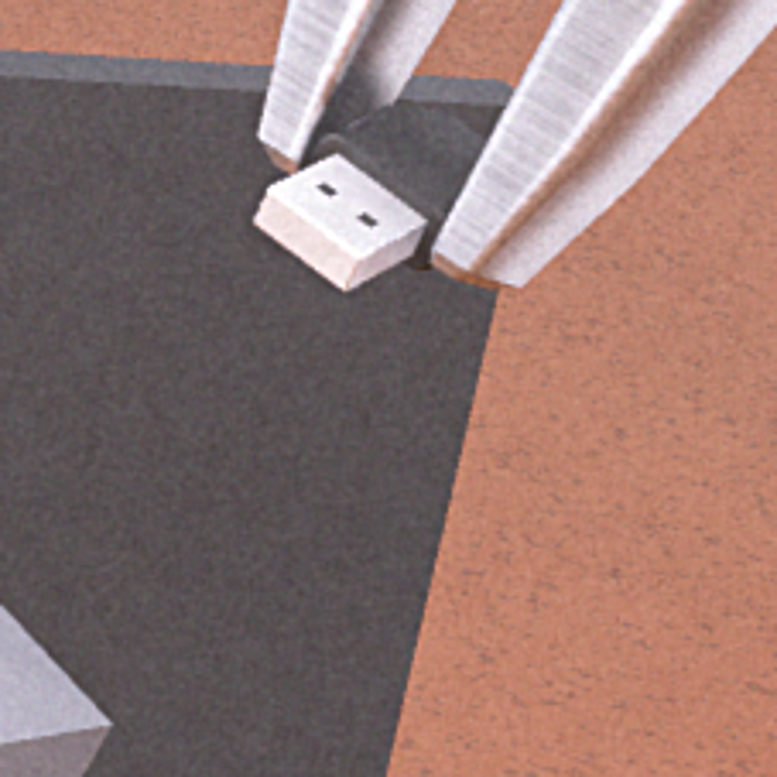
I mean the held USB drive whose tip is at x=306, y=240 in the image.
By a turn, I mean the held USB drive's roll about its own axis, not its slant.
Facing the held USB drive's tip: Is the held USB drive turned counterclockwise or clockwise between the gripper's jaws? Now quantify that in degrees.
7.7° clockwise
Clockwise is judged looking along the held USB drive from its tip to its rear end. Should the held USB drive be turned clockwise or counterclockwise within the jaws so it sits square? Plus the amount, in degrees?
7.7° counterclockwise
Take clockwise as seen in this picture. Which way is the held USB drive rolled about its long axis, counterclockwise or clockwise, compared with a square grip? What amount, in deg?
7.7° clockwise
